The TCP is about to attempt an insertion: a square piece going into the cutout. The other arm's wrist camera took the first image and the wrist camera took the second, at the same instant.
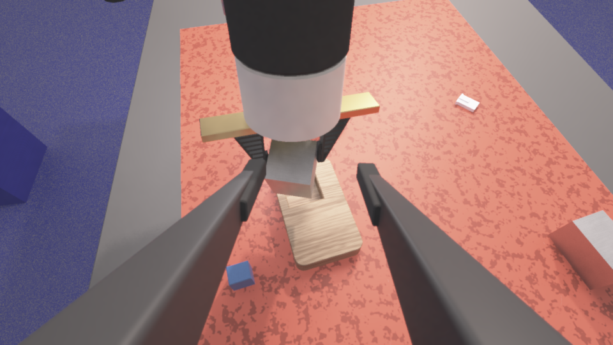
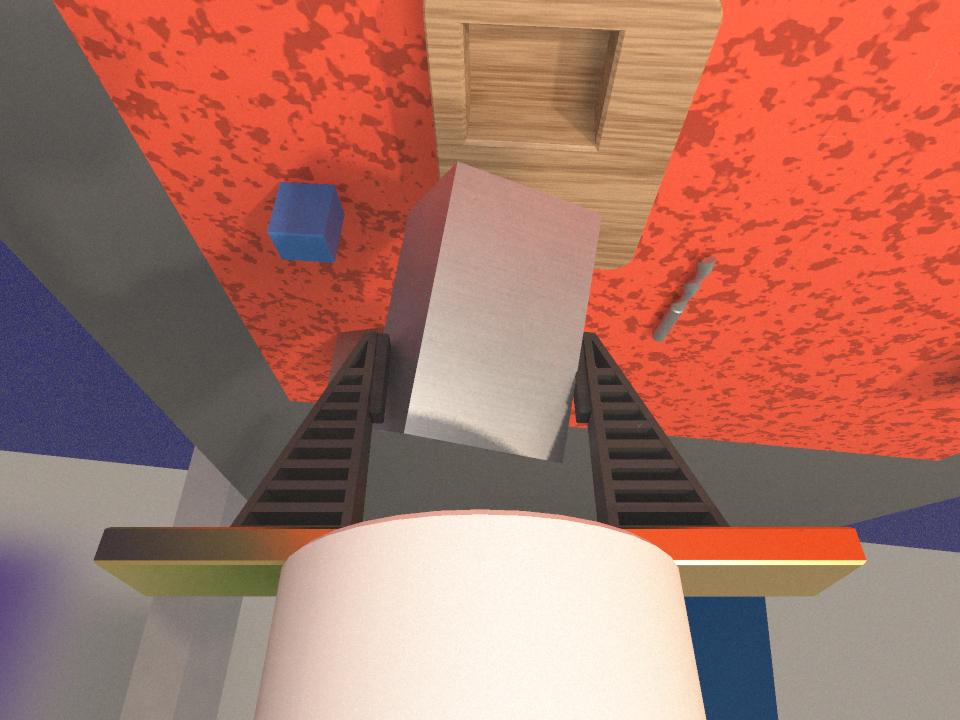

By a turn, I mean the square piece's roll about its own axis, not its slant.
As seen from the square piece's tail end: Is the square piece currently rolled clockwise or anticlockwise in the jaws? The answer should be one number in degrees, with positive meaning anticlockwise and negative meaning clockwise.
-23

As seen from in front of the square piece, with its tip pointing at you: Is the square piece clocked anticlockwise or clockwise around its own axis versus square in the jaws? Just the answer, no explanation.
anticlockwise

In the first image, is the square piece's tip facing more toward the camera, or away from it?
away

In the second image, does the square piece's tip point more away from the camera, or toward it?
away
